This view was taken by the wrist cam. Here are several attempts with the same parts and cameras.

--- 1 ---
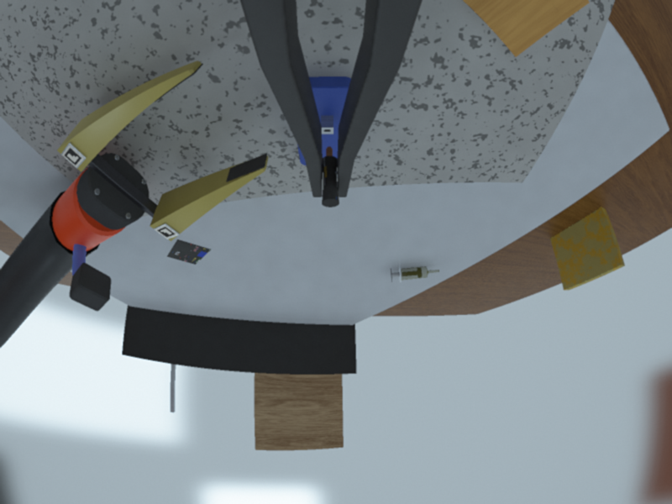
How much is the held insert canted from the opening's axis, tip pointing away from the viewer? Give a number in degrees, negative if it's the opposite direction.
2.3
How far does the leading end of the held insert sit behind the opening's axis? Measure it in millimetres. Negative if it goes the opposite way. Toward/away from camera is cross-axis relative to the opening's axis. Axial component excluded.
-1
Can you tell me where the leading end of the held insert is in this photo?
(329, 146)
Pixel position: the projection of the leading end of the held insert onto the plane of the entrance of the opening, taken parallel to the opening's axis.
(329, 129)
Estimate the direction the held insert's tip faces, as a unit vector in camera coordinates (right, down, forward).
[-0.03, -0.90, 0.43]

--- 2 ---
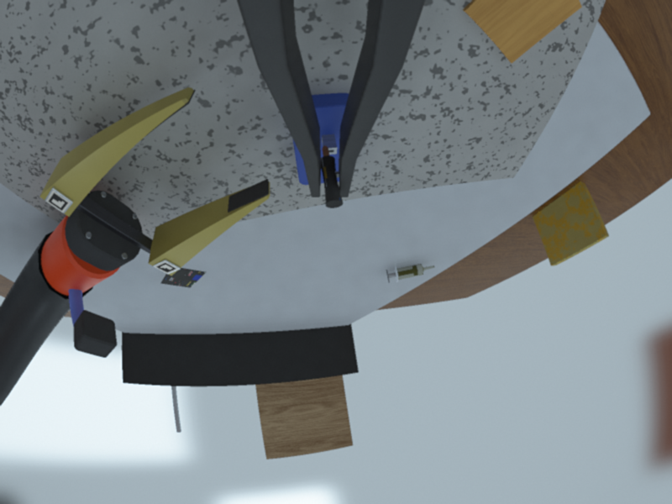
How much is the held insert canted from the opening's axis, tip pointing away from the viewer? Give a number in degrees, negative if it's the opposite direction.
0.0
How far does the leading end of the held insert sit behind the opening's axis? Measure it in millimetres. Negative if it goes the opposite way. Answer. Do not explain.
-7
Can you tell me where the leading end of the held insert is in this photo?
(324, 146)
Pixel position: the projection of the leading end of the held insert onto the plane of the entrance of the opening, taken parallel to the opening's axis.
(324, 144)
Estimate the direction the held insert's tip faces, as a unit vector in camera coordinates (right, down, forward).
[-0.14, -0.91, 0.38]

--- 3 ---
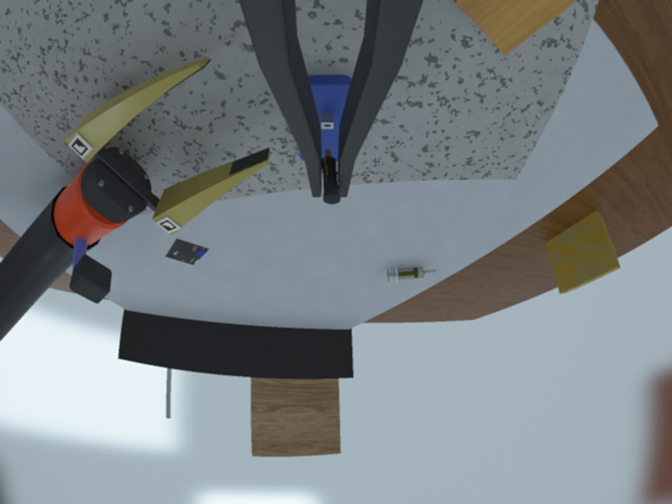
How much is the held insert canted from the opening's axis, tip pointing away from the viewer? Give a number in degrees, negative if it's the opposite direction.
7.3
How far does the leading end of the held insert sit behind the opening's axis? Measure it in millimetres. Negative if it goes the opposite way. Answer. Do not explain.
-2
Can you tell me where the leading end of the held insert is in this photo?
(327, 149)
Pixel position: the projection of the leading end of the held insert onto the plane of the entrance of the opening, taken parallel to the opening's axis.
(327, 123)
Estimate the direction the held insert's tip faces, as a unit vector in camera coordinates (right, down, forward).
[-0.07, -0.85, 0.53]

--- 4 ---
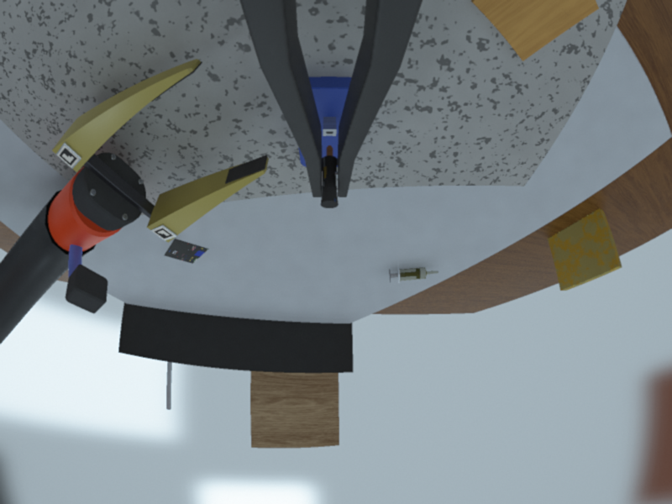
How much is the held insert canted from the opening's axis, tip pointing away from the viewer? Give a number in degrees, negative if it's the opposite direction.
0.0
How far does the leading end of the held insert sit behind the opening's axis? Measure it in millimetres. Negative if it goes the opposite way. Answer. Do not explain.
0
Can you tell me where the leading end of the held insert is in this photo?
(329, 145)
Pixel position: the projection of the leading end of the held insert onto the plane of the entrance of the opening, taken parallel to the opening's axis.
(329, 132)
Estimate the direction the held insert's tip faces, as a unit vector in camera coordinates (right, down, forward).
[-0.01, -0.92, 0.38]

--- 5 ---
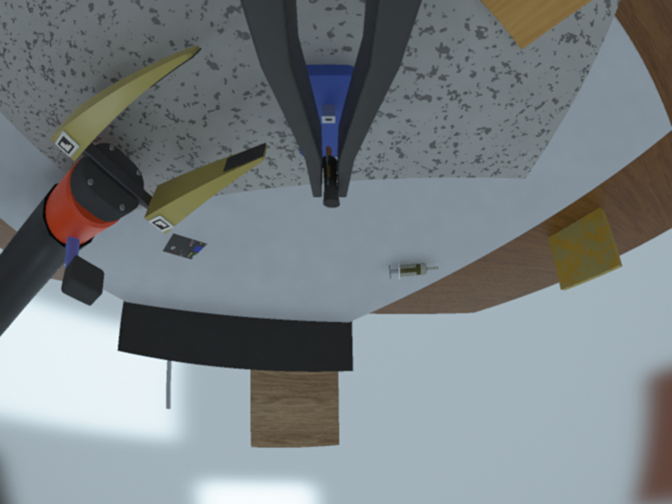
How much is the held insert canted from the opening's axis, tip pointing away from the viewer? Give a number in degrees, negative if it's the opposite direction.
1.5
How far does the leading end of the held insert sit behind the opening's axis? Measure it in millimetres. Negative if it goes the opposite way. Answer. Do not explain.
6
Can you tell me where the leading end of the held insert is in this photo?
(328, 146)
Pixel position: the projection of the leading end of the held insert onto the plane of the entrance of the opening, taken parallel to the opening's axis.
(328, 127)
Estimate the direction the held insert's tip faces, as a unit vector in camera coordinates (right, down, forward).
[-0.05, -0.91, 0.41]

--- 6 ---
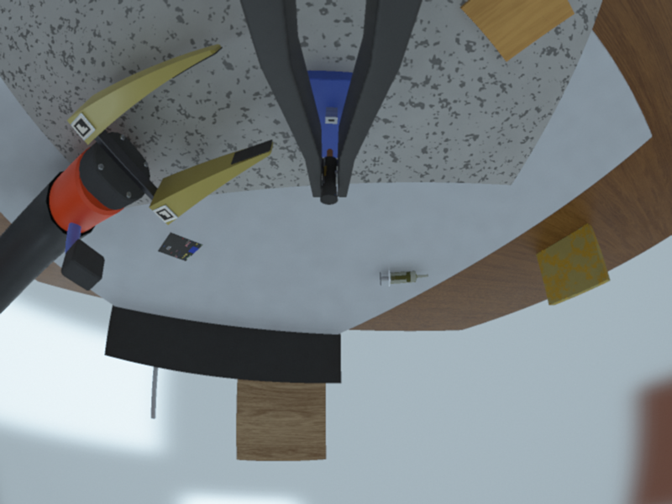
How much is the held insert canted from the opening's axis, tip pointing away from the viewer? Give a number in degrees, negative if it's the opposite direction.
5.0
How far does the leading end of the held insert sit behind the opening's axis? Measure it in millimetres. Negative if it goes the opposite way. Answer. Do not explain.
-1
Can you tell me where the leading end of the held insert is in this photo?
(330, 148)
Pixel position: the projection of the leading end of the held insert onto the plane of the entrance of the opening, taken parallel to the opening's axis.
(330, 119)
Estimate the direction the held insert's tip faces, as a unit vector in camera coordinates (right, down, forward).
[0.00, -0.86, 0.52]
